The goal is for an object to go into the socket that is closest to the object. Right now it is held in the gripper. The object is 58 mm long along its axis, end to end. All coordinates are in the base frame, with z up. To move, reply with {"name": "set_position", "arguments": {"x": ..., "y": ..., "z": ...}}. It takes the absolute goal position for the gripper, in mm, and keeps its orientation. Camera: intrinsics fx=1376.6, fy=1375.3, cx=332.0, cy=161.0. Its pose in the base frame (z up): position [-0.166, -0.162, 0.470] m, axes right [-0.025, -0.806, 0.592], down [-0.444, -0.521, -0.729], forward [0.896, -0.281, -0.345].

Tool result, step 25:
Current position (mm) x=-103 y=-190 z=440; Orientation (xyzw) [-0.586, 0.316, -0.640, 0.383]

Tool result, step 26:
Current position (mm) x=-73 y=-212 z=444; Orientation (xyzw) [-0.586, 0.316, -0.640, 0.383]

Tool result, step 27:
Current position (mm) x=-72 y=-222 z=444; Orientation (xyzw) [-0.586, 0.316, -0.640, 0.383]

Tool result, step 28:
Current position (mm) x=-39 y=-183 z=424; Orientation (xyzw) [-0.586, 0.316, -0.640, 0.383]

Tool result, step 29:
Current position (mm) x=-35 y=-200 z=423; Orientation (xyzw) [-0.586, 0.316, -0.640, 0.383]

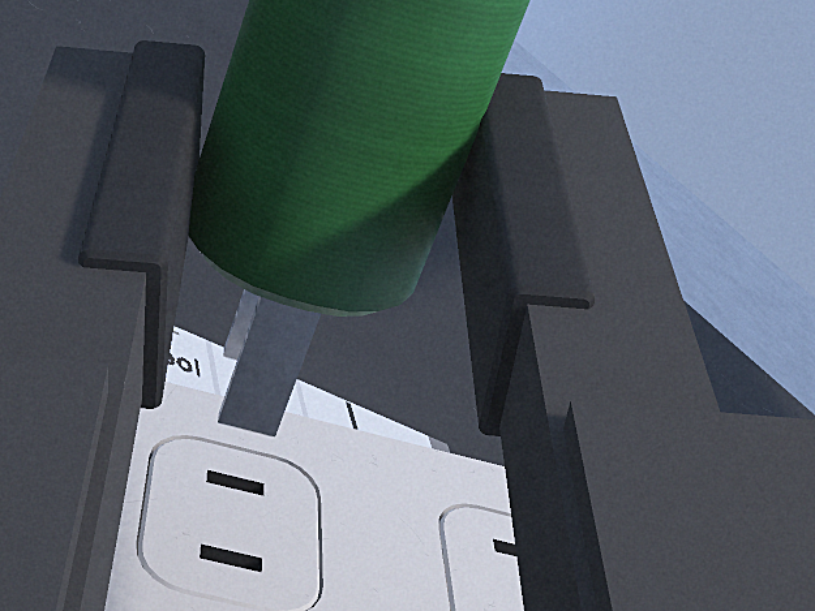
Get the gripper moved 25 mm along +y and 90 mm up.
{"name": "set_position", "arguments": {"x": -35, "y": -175, "z": 513}}
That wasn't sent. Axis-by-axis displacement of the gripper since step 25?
x=68 y=-10 z=-17
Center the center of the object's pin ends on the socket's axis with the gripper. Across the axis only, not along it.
{"name": "set_position", "arguments": {"x": -36, "y": -203, "z": 424}}
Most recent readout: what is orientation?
[-0.586, 0.316, -0.640, 0.383]
